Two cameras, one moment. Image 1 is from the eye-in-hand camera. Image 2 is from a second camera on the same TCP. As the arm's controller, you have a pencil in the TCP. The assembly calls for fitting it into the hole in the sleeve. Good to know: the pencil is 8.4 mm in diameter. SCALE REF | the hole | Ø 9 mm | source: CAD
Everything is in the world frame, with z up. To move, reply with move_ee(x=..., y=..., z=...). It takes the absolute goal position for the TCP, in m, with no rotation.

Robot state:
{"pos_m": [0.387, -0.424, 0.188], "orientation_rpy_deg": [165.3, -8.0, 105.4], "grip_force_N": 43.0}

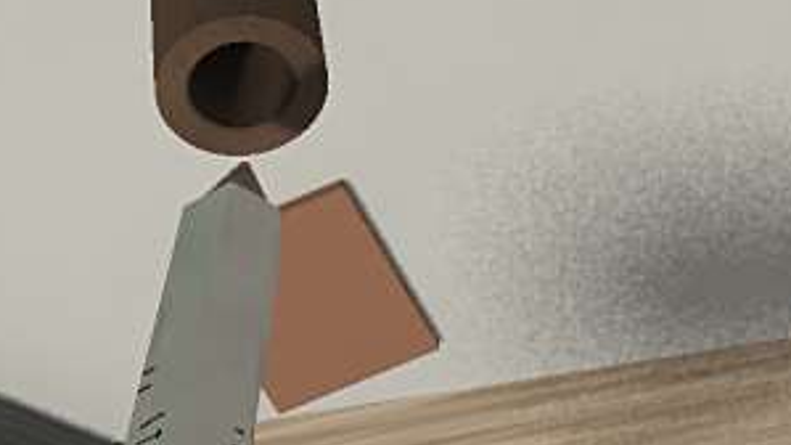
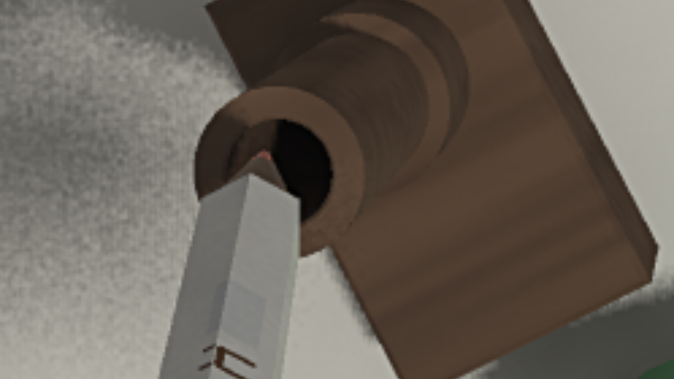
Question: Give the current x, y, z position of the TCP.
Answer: [0.387, -0.424, 0.188]
